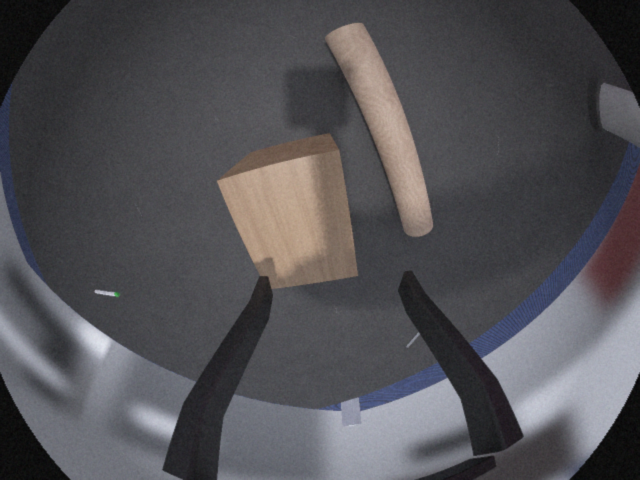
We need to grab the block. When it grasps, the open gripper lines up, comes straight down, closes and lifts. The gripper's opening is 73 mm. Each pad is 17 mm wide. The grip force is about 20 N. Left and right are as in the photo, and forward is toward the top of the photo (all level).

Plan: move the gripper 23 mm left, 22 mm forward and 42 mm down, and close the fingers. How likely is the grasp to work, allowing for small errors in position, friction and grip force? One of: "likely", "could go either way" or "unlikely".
likely

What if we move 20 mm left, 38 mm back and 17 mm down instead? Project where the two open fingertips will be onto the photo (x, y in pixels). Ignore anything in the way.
[255, 303] and [354, 302]

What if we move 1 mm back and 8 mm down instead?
[273, 277] and [396, 273]

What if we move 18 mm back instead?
[275, 306] and [393, 302]

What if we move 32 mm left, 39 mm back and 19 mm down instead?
[242, 301] and [339, 301]
